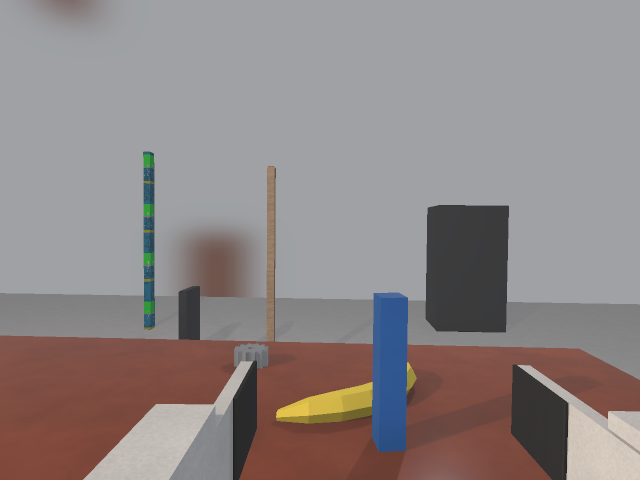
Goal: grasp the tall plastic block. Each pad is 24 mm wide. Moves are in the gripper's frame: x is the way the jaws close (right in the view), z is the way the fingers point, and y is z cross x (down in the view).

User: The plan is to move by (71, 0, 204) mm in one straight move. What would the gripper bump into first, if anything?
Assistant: The tall plastic block

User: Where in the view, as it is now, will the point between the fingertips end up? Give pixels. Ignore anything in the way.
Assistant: (438, 298)
